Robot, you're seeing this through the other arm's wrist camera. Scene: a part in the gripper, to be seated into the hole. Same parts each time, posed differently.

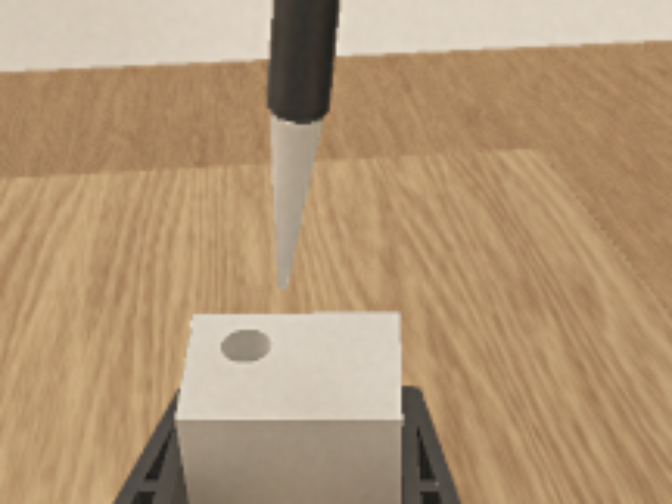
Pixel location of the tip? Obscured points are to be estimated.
(282, 287)

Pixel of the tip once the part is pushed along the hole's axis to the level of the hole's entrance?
(286, 342)

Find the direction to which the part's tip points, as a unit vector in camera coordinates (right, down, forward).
[-0.12, 0.83, 0.54]

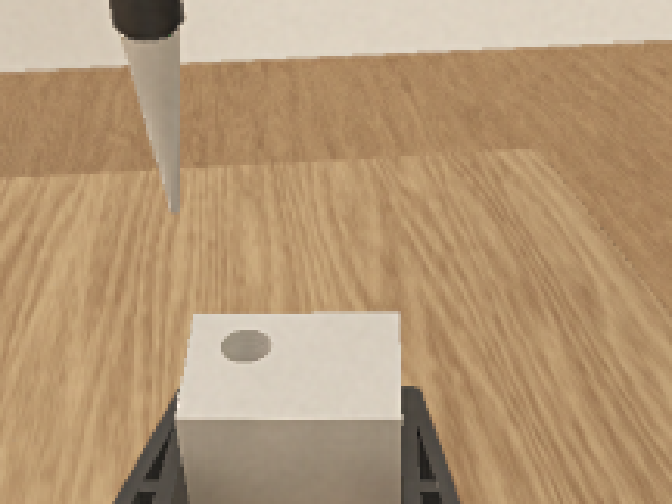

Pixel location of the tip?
(175, 210)

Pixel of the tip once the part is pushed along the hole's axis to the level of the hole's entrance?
(196, 354)

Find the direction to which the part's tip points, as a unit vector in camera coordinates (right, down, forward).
[0.01, 0.73, 0.69]

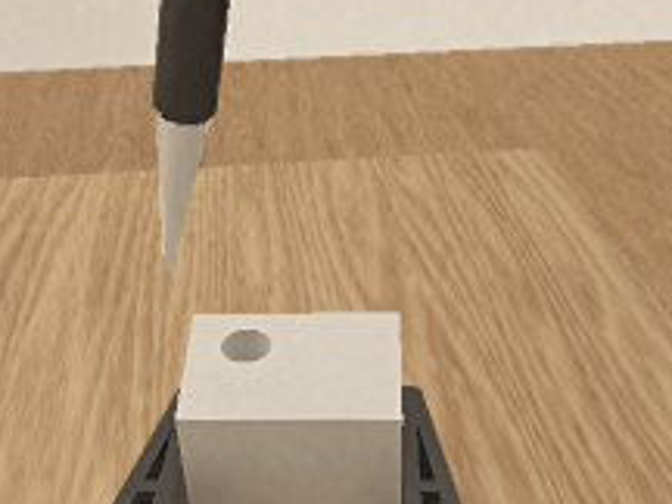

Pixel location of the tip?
(168, 268)

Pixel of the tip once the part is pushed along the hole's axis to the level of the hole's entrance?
(177, 327)

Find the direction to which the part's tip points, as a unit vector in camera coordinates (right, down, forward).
[-0.19, 0.73, 0.66]

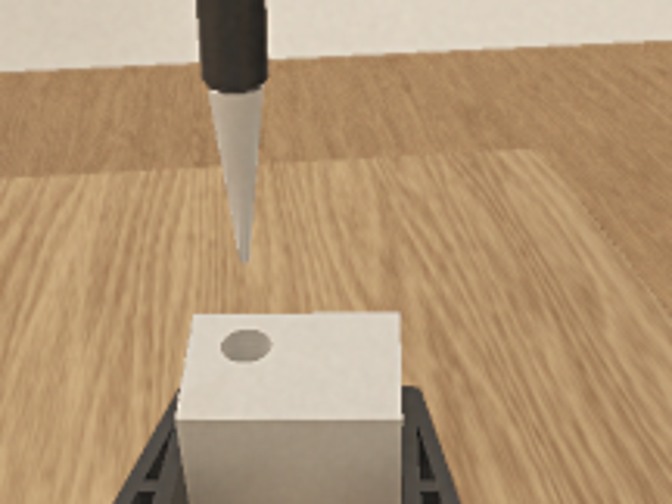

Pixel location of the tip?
(244, 260)

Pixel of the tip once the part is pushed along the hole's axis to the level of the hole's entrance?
(253, 349)

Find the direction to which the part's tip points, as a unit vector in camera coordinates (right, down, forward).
[-0.02, 0.79, 0.61]

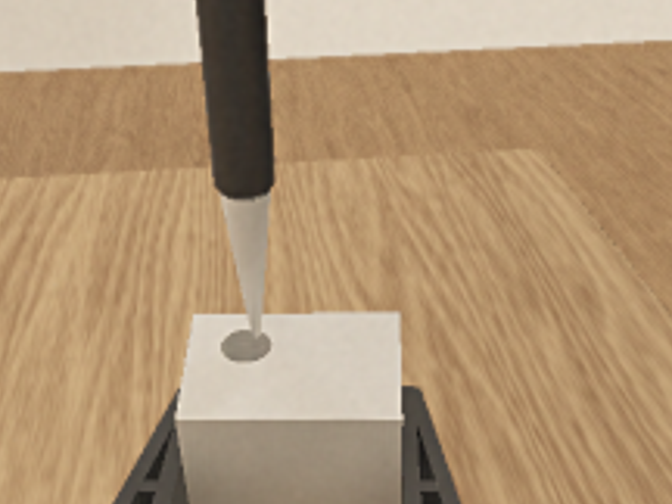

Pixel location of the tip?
(256, 333)

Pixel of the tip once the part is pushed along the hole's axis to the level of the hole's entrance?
(256, 334)

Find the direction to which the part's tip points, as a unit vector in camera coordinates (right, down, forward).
[-0.01, 0.74, 0.67]

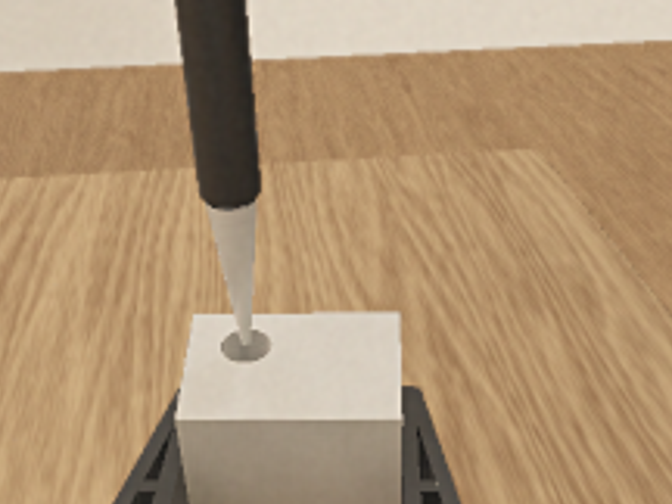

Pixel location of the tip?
(245, 341)

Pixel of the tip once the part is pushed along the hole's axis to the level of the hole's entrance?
(246, 345)

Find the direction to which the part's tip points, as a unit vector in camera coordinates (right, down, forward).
[0.01, 0.73, 0.69]

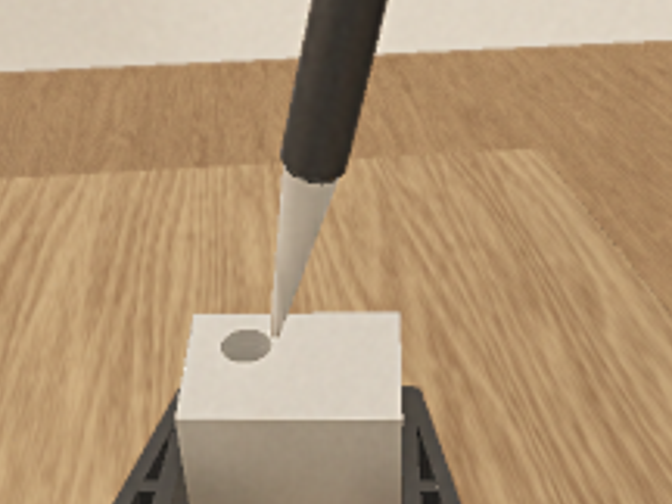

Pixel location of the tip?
(274, 334)

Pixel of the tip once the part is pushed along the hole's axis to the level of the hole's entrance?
(279, 392)

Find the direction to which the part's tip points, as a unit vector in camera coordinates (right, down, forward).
[-0.22, 0.76, 0.61]

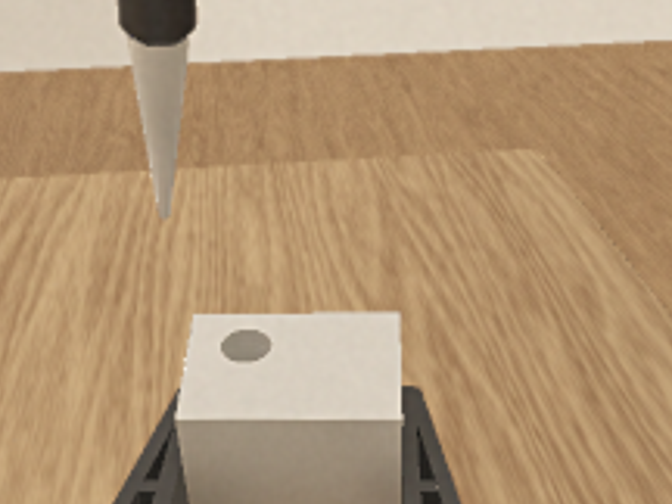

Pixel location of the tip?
(164, 215)

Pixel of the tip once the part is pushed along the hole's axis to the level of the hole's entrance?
(190, 389)

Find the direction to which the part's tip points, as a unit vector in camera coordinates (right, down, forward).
[-0.10, 0.69, 0.72]
